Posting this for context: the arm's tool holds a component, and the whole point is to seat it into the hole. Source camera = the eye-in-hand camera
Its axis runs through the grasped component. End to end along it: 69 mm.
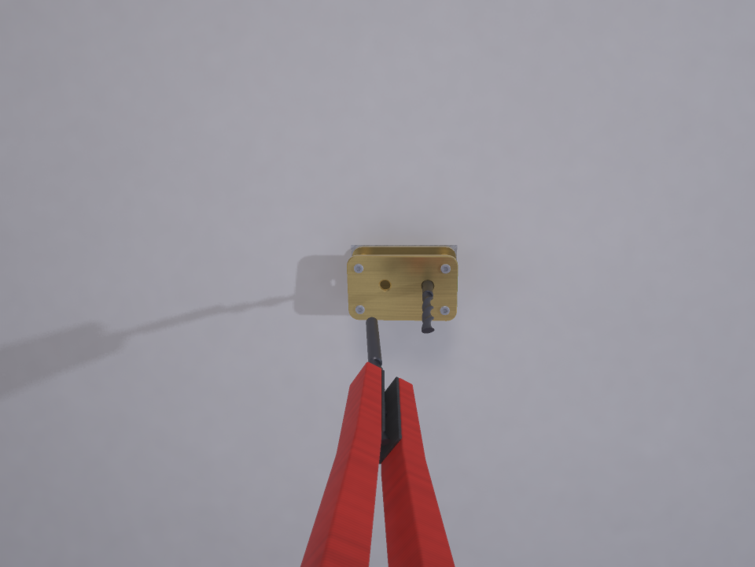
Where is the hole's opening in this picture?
(384, 285)
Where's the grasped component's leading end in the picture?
(371, 322)
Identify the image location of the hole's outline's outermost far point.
(383, 290)
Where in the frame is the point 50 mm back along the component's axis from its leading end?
(378, 397)
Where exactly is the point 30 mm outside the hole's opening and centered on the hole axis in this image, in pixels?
(378, 308)
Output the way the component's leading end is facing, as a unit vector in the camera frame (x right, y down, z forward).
[-0.05, -0.36, 0.93]
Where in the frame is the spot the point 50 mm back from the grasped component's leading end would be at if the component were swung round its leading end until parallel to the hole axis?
(353, 386)
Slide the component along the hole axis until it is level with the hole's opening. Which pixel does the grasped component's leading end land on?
(380, 291)
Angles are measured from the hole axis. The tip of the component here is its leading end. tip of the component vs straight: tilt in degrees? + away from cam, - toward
-2°
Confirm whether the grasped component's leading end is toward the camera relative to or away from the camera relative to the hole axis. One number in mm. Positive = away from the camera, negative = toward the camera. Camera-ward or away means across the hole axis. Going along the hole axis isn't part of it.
3
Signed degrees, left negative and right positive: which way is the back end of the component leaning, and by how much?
+9°
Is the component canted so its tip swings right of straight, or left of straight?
Left
